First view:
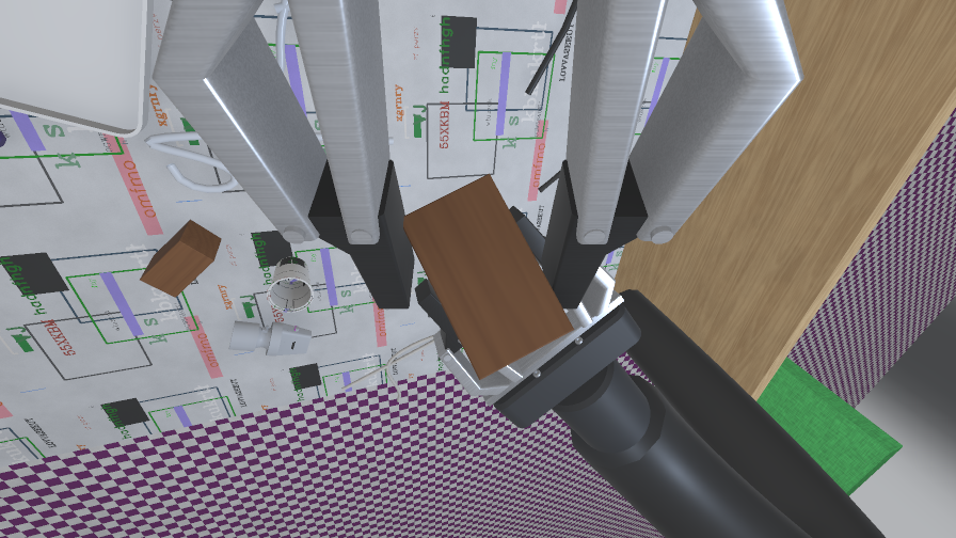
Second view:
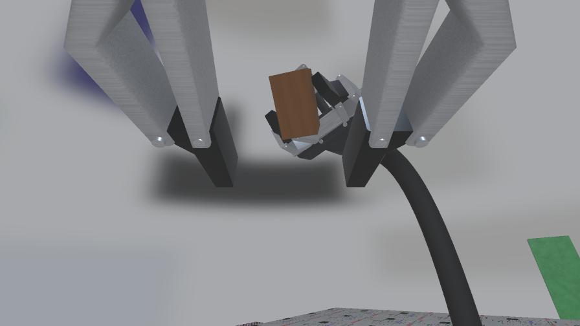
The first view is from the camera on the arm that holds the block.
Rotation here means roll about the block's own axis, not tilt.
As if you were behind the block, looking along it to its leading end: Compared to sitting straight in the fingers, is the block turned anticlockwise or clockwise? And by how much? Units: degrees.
anticlockwise, 27.4°
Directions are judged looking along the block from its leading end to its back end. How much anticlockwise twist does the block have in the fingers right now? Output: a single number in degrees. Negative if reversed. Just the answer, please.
-27.4
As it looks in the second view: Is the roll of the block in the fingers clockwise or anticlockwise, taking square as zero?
clockwise
